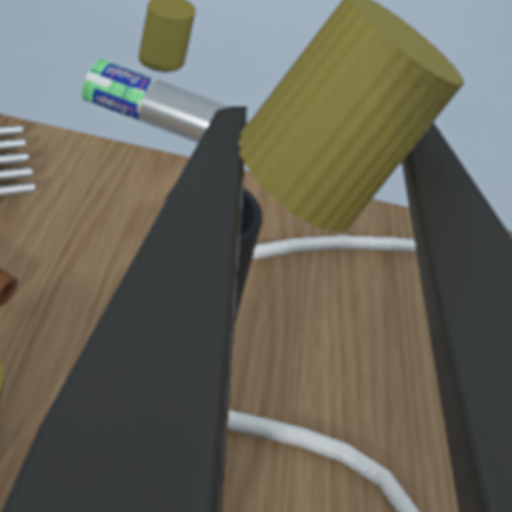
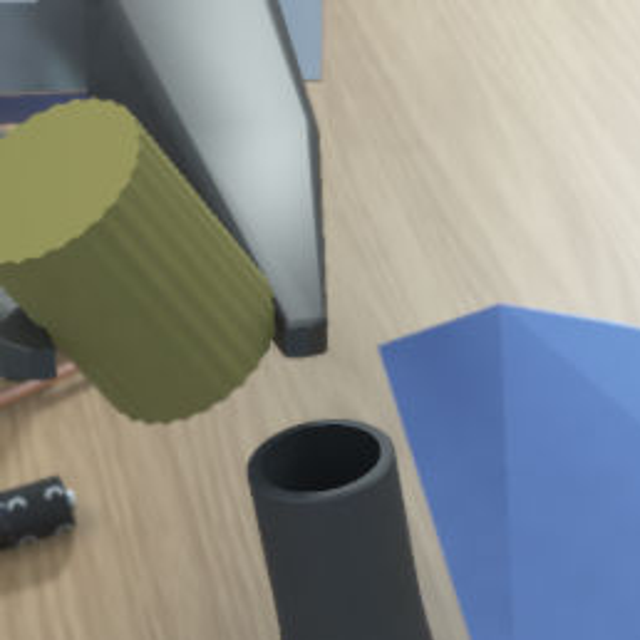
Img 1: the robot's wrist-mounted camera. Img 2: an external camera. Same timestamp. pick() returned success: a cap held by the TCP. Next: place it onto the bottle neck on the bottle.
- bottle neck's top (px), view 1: (214, 208)
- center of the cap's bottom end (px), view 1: (295, 177)
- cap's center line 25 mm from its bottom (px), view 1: (391, 54)
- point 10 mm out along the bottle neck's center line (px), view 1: (225, 161)
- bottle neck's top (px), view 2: (320, 457)
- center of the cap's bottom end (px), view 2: (191, 344)
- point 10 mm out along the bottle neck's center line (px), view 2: (305, 384)
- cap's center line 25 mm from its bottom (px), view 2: (66, 201)
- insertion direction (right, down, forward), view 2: [0.06, 0.80, 0.60]
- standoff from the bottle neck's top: 14.7 mm
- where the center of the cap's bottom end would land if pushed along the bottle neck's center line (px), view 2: (215, 452)
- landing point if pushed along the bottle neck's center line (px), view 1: (274, 249)
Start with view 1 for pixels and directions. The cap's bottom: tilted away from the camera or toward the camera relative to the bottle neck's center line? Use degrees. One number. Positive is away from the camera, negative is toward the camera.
-13
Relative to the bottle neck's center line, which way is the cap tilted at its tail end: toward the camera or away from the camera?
away
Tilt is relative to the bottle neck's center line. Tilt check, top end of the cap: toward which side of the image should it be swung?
Left
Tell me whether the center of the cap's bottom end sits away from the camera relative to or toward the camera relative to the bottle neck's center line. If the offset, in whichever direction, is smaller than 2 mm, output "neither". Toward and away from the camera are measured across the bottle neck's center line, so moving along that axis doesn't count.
toward
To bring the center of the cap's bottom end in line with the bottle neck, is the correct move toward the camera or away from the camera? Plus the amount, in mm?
away, 5.5 mm
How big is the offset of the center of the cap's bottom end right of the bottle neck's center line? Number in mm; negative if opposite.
11.5
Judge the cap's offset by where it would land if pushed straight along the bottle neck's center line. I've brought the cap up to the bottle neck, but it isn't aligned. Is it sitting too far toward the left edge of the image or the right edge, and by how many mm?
The right edge, 11.5 mm
